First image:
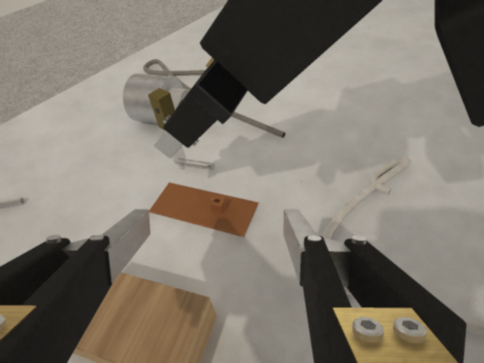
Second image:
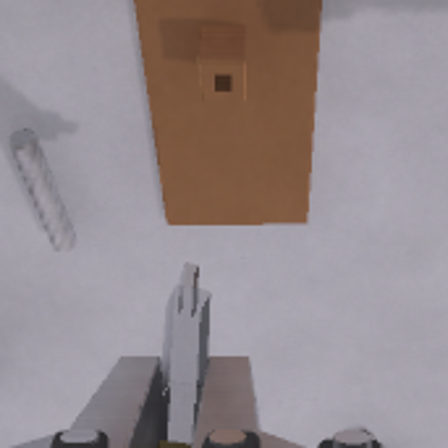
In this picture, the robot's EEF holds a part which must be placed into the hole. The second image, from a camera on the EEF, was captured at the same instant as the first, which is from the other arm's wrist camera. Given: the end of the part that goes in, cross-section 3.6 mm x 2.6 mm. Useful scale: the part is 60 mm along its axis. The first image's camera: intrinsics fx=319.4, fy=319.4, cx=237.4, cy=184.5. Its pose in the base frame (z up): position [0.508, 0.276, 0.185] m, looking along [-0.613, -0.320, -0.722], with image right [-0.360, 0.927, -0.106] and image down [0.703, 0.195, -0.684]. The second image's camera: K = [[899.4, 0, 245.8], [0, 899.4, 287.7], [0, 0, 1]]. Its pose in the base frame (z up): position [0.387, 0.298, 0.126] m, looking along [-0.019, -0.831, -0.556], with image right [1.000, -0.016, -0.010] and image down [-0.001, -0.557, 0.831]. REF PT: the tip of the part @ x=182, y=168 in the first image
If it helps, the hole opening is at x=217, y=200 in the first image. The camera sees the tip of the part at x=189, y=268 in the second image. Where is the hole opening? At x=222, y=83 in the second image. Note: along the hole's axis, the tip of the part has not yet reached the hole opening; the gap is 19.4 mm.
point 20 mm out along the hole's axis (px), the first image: x=212, y=181
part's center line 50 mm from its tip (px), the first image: x=163, y=108
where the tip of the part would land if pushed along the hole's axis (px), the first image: x=188, y=186
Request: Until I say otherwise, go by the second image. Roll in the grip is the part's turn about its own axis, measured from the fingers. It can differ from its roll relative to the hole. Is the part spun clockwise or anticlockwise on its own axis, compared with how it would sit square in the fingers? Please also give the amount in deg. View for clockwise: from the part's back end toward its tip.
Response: Unclear from this view: somewhere between 42.0° clockwise and 2.0° clockwise. A closer look or another angle would help.
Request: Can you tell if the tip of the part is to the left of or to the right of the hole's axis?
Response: left
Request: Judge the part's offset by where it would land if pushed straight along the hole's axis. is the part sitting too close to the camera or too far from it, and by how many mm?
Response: too far from the camera, 27.7 mm
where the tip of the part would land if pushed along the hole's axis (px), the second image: x=194, y=187
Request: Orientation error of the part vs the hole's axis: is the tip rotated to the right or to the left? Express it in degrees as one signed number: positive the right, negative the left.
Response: 0.0
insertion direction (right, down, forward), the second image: [0.01, -0.83, 0.56]
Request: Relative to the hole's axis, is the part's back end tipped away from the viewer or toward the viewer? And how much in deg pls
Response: toward, 0.4°
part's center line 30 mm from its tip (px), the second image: x=181, y=416
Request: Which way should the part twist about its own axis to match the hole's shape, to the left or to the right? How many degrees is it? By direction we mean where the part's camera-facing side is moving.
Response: Unclear from this view: probably between 44.0° left and 4.0° left. I'd look again from closer, or from another side.
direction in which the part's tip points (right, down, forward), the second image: [0.01, -0.83, 0.56]
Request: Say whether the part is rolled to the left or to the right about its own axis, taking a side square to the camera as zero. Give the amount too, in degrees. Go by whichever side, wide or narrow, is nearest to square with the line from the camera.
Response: Hard to tell from this view: probably between 17.0° left and 23.0° right. I'd look again from closer, or from another side.
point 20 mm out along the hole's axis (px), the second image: x=219, y=172
